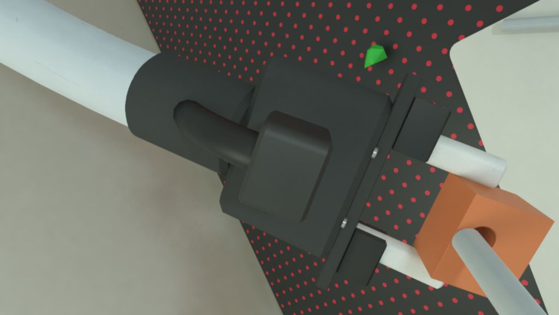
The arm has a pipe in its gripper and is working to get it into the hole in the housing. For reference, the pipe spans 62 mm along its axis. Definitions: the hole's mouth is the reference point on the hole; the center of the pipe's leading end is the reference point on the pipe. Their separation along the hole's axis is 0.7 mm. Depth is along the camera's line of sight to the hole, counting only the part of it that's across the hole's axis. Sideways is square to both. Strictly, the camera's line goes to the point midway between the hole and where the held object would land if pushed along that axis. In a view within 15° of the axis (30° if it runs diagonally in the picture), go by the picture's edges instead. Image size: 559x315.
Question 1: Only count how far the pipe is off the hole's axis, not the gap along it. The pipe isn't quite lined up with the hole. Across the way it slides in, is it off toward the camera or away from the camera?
toward
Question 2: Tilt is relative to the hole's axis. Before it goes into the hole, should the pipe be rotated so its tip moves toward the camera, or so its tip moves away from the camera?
It should be rotated so its tip moves away from the camera.
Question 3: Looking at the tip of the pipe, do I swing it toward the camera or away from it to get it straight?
Away
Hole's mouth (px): (481, 240)
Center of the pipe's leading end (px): (466, 240)
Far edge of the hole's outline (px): (489, 250)
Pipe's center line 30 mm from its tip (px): (508, 295)
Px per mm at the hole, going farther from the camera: 2.4
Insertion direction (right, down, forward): [0.07, -0.28, 0.96]
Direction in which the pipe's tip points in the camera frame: [0.03, -0.37, 0.93]
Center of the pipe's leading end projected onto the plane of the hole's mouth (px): (465, 239)
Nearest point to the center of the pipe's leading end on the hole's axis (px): (482, 241)
